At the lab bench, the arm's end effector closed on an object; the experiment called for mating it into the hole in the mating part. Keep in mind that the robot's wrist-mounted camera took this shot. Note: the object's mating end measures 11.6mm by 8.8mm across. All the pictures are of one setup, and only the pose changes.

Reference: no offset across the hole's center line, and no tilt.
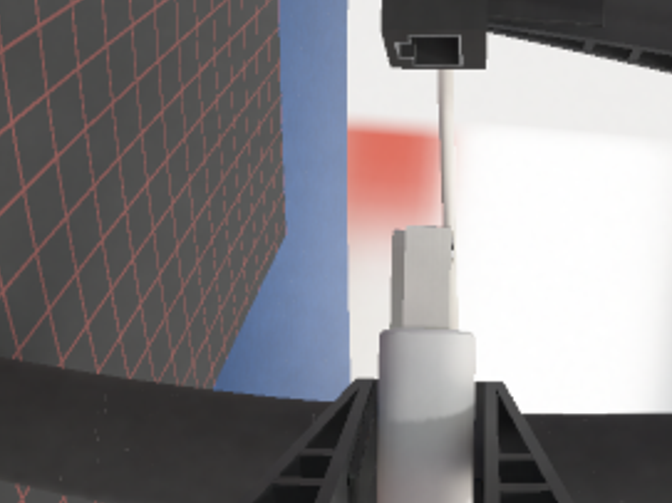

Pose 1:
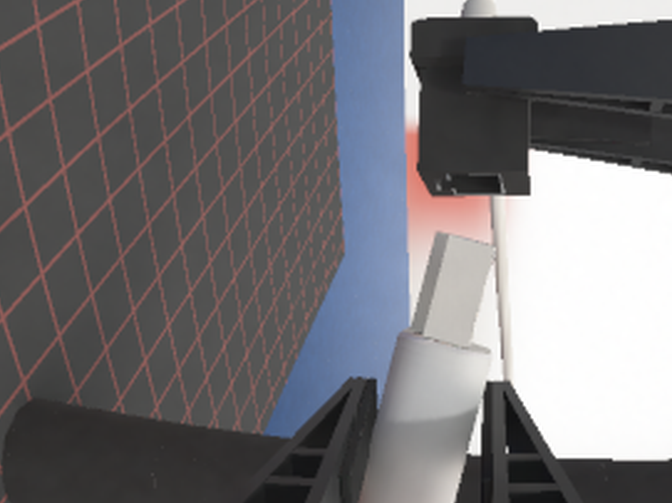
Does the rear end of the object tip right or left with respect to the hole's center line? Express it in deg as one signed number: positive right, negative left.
-14
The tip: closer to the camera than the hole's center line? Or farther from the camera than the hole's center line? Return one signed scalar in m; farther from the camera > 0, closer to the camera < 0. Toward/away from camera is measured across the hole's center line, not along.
-0.005
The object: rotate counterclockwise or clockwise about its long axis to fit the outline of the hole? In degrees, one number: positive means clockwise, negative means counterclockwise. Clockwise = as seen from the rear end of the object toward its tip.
-4
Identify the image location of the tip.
(473, 240)
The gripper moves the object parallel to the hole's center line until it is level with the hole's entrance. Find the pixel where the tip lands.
(474, 176)

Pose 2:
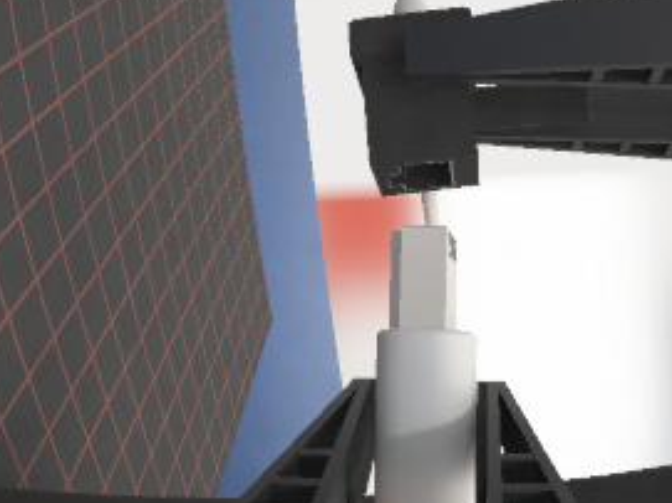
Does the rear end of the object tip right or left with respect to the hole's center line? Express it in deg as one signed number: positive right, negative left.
-7
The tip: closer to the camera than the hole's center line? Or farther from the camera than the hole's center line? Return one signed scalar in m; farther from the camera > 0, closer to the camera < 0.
-0.002
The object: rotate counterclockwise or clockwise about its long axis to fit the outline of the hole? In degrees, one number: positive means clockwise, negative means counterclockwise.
6
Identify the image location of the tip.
(430, 233)
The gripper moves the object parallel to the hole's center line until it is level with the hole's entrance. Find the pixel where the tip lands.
(424, 173)

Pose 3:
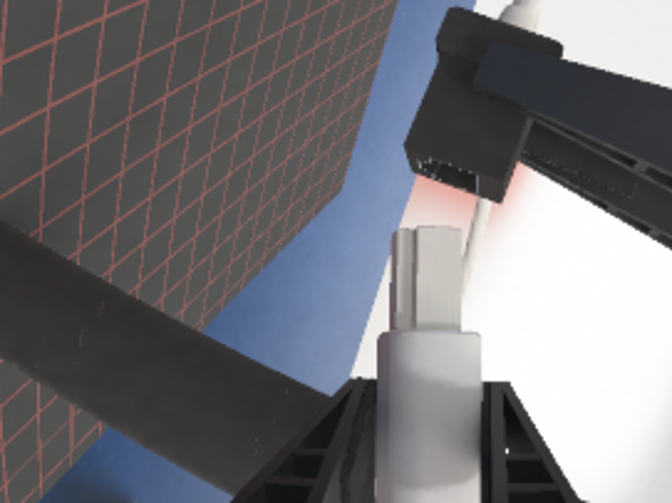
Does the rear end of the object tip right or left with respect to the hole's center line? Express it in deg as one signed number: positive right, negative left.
20
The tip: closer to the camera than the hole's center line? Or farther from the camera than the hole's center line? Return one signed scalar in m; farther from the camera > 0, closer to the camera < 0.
-0.005
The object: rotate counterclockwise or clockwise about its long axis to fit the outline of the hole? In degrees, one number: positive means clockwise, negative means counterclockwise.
-18
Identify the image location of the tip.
(430, 233)
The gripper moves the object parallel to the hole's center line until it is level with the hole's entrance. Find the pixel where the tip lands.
(455, 168)

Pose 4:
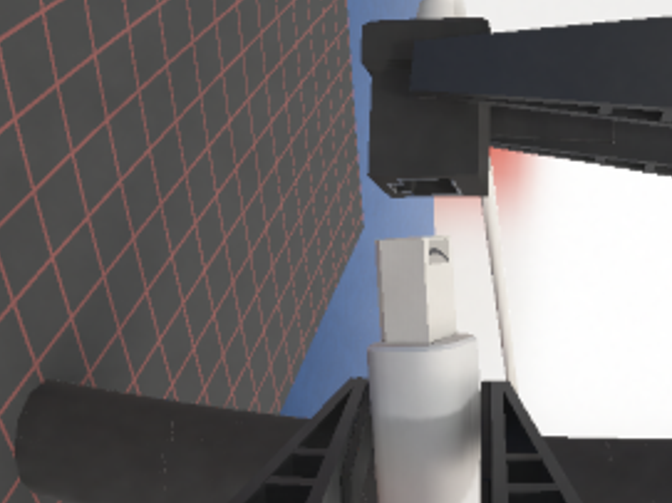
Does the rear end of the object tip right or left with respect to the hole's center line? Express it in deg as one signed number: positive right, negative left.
4
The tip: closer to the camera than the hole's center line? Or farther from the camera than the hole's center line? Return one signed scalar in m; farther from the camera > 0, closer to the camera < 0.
-0.005
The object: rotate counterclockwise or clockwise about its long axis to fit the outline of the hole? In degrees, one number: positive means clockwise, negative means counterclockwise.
12
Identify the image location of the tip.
(416, 236)
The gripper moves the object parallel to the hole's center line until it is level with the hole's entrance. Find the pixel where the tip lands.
(417, 180)

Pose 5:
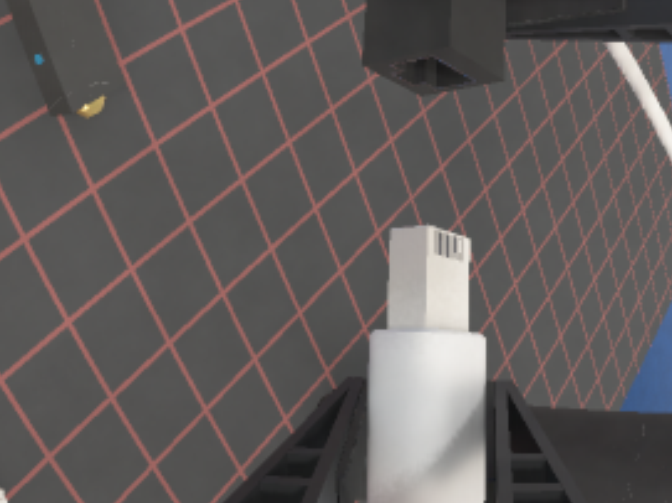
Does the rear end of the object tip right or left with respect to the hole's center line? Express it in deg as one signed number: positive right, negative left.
0
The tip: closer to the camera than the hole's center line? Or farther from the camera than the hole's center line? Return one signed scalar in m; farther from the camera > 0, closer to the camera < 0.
0.000
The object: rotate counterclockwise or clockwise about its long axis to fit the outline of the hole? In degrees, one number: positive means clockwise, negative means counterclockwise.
0
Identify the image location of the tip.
(430, 233)
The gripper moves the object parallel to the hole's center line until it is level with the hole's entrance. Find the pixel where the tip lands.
(435, 73)

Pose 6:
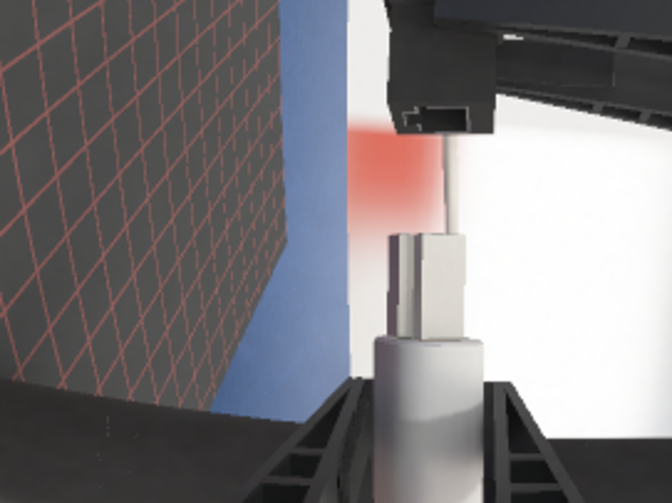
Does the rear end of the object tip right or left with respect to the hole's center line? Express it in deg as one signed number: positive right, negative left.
0
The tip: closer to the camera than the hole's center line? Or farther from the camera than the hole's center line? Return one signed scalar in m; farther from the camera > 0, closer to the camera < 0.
-0.004
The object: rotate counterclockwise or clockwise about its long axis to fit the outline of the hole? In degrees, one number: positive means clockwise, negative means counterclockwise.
-25
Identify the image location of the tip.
(429, 235)
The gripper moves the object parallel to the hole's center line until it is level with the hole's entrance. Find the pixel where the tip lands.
(432, 111)

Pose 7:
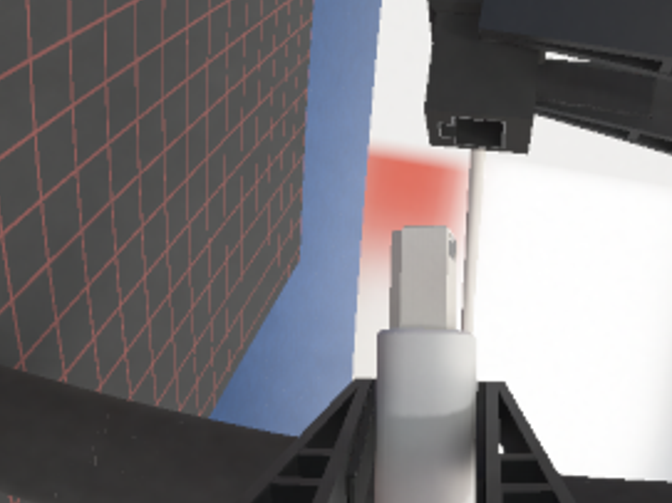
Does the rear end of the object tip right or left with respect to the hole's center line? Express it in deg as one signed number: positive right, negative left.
5
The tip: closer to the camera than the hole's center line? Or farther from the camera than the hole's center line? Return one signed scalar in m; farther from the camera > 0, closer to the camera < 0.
0.001
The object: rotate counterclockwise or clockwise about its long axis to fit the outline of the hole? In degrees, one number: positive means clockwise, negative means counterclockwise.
5
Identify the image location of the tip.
(430, 233)
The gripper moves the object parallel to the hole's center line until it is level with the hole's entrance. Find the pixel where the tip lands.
(442, 131)
